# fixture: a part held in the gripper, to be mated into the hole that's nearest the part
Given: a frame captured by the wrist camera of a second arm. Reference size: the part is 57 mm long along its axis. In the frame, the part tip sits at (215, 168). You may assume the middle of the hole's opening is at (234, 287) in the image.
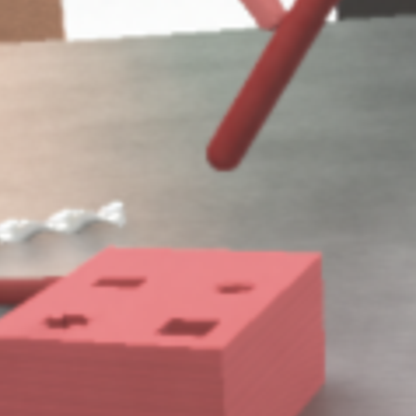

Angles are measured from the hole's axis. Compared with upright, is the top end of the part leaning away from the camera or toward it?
toward
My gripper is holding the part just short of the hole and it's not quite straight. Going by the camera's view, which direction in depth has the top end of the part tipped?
Toward the camera
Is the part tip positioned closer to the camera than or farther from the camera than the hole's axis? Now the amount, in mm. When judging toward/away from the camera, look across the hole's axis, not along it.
Unclear from this view: probably between 12.0 mm closer and 1.0 mm closer. A closer look or another angle would help.
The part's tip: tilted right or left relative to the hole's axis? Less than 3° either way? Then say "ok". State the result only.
Left
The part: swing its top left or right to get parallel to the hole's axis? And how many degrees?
Left, 32.3°
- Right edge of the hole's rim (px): (253, 286)
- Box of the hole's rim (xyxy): [215, 281, 253, 292]
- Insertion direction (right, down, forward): [0.07, 0.95, 0.30]
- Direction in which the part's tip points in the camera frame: [-0.46, 0.77, 0.43]
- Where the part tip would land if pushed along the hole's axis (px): (221, 295)
